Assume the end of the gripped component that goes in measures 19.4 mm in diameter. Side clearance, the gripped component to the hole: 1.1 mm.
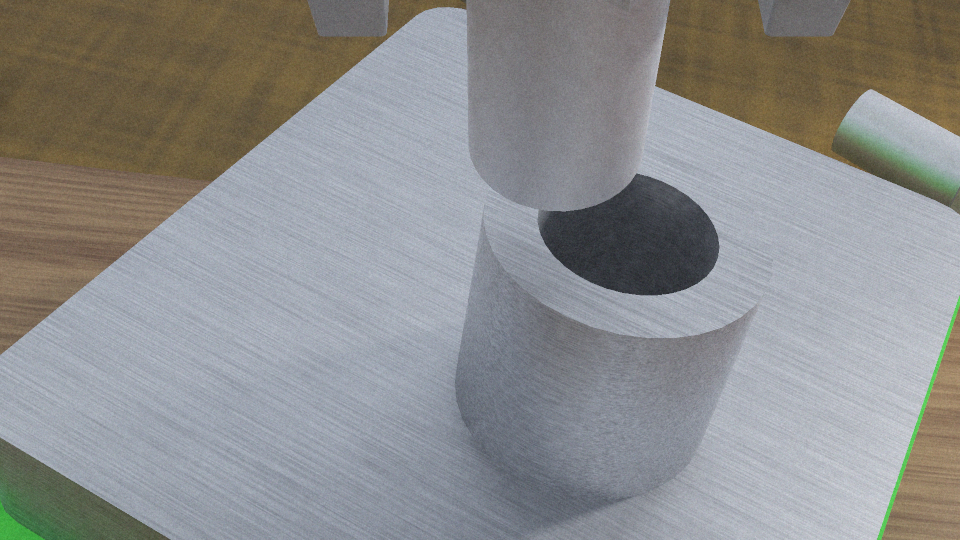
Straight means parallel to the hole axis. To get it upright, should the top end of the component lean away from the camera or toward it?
away
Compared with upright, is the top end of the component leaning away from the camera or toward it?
toward
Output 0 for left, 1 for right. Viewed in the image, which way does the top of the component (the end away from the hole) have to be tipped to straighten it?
1
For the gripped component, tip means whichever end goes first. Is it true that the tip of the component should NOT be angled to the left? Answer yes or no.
no
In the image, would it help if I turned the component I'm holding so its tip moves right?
No
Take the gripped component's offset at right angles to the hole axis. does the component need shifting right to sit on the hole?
yes
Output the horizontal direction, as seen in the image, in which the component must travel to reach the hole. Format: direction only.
right
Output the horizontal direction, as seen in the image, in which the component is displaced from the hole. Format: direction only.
left
